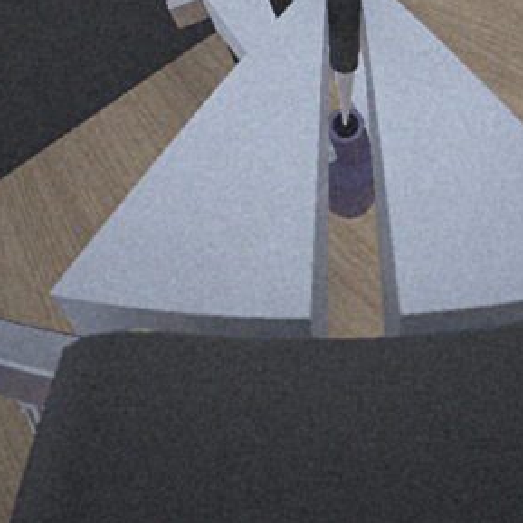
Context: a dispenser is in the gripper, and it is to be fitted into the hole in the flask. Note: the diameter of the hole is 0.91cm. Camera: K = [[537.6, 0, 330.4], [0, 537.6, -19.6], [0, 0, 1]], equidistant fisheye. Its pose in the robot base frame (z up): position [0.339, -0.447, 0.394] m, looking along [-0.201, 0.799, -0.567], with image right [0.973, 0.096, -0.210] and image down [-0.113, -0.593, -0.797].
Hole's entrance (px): [345, 124]
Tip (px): [345, 123]
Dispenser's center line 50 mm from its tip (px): [344, 23]
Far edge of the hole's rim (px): [344, 112]
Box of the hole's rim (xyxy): [332, 112, 359, 137]
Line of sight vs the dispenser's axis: 29 degrees
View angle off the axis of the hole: 18 degrees
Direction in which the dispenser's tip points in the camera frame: [0.03, 0.70, 0.72]
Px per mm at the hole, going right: 3.0
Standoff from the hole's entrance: 8.2 mm
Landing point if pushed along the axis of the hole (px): [345, 130]
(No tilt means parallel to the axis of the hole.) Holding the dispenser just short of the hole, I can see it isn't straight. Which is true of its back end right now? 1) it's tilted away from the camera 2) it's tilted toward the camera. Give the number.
1
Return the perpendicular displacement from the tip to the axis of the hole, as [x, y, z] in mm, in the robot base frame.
[-0.1, 1.9, 0.8]
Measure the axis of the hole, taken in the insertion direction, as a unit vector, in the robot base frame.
[-0.19, 0.35, -0.92]
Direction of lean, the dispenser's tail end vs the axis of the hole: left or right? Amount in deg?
Right, 1 degree
